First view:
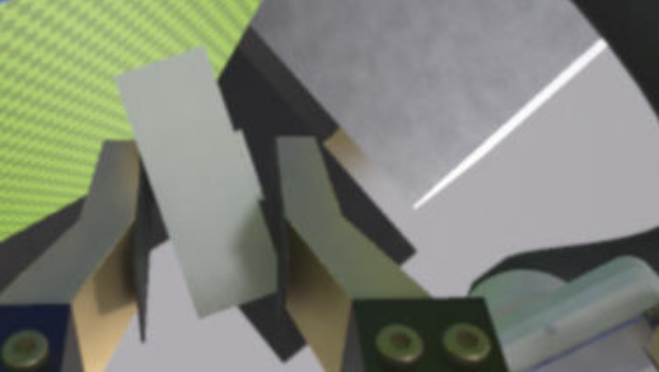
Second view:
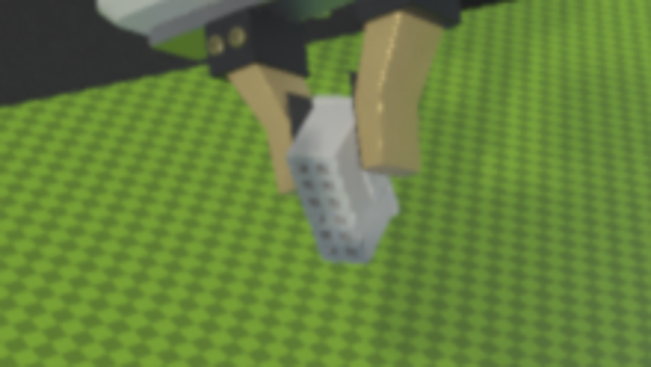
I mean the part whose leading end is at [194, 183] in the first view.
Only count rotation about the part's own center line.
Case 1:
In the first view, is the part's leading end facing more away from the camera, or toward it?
away
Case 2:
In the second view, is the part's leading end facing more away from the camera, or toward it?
toward
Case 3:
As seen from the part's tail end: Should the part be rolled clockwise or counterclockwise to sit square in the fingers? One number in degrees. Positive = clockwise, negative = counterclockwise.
18.3
